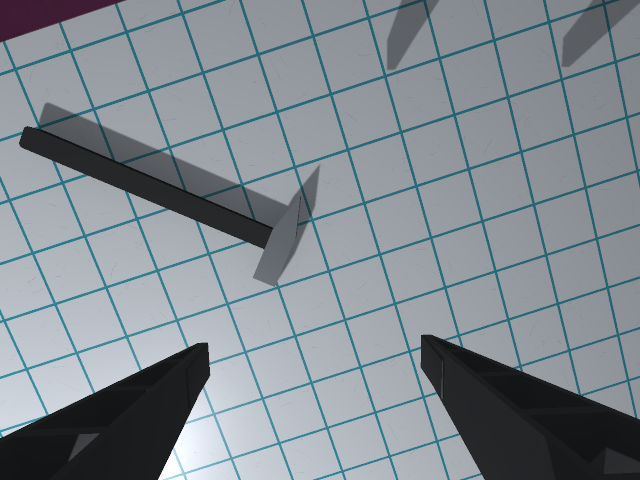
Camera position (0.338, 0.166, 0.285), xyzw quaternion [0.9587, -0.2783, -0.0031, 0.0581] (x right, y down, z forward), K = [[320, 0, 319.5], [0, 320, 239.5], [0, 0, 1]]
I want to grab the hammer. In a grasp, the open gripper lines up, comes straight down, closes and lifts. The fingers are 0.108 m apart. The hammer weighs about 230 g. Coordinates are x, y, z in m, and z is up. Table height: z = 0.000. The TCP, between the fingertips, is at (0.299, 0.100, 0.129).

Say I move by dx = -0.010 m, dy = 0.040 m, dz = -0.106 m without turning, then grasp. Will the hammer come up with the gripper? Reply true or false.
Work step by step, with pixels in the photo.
Open fingertips: (212, 264) and (343, 260)
Their height above the table: 0.023 m
Way in: clear.
Between the pads: nothing. They close 0.003 m short of it.
Answer: false
